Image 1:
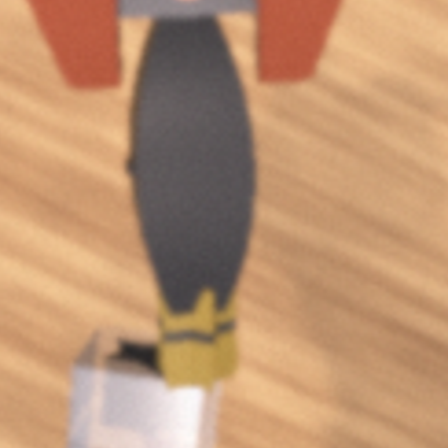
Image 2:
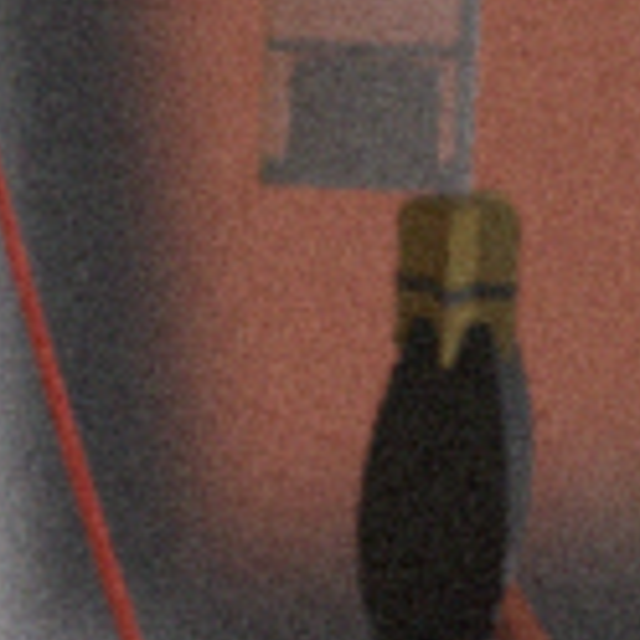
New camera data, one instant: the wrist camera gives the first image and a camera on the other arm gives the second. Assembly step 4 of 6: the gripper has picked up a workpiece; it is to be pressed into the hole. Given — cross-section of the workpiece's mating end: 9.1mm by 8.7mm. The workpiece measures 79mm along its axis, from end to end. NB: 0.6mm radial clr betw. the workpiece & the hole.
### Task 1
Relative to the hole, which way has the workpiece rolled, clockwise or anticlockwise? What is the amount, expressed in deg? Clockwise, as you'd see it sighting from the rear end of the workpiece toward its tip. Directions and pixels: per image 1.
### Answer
anticlockwise, 16 degrees

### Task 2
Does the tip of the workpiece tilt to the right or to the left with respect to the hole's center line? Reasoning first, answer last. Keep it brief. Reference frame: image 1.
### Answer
Tip at x=196, y=379
30 mm back along its center line: x=188, y=117
If it were straight, that would be at x=224, y=117
The difference has a component of 36.0 px to the left
At about 9.31 px/mm, that's 36.0 / 9.31 = 3.9 mm
Its rear end leans asin(3.9 / 30) = 7° that way, so its tip points to the right
So: right

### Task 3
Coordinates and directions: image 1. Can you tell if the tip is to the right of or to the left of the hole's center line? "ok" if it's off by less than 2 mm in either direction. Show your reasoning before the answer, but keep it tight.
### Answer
Tip at x=196, y=379, hole at x=151, y=354
Gap along the axis ≈ 0.6 mm
Pushed straight in, it lands at x=196, y=384
Its miss has a component of 47.0 px to the right
Scale that way ≈ 8.57 px/mm
Offset = 47.0 / 8.57 = 5.5 mm
So: right

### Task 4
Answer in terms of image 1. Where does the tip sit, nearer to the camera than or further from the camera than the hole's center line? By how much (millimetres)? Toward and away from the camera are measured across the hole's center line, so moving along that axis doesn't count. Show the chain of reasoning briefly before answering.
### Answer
Image 1: tip at x=196, y=379, hole at x=151, y=354
Image 2: tip at x=463, y=198, hole at x=360, y=174
Let g be the gap along the axis, d the offset away from image 1's camera, and s the offset to the right in image 1
s ≈ 5.5 mm
In image 1 it looks -2.4 mm out along the axis: 0.93 g + 0.36 d - 0.01 s = -2.4
In image 2 it looks 7.7 mm across the axis (right is positive): -1.0 d - 0.08 s = 7.7
Solving: g = 0.6 mm, d = -8.1 mm
So: nearer, 8.1 mm
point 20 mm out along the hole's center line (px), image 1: x=167, y=192
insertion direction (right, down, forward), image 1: [-0.09, 0.99, 0.14]
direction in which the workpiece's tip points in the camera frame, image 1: [0.04, 0.99, 0.14]
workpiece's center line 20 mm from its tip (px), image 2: x=451, y=444
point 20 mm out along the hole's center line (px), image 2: x=347, y=421
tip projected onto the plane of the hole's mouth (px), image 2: x=464, y=190
